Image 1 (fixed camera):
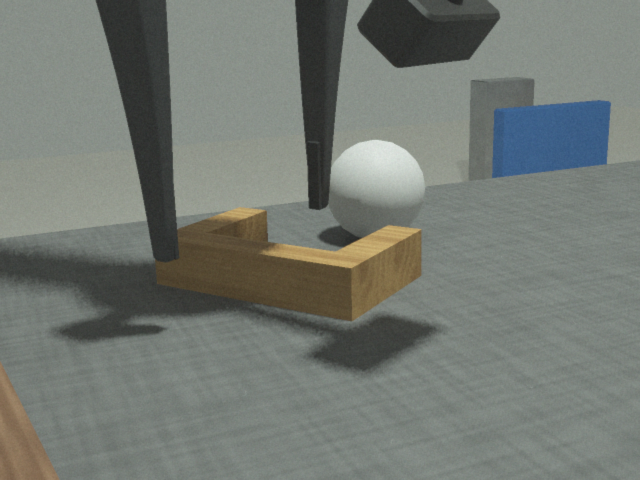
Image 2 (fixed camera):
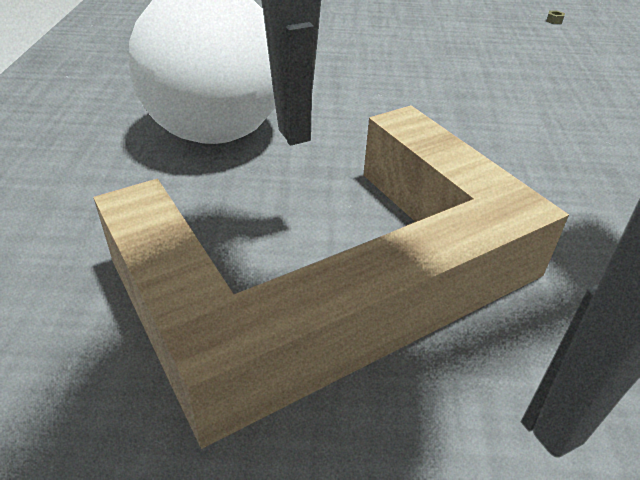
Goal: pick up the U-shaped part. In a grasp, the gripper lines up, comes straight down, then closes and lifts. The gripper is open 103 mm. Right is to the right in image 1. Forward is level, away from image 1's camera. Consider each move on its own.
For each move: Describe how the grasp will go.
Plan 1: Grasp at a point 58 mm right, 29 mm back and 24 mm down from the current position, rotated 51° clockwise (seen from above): It slips out as the fingers close.
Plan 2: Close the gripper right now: The fingers miss it, and close on air.
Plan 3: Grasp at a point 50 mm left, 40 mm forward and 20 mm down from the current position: A finger hits the U-shaped part on the way in.
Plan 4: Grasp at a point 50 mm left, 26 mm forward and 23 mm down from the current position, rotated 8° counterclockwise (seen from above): A finger hits the U-shaped part on the way in.
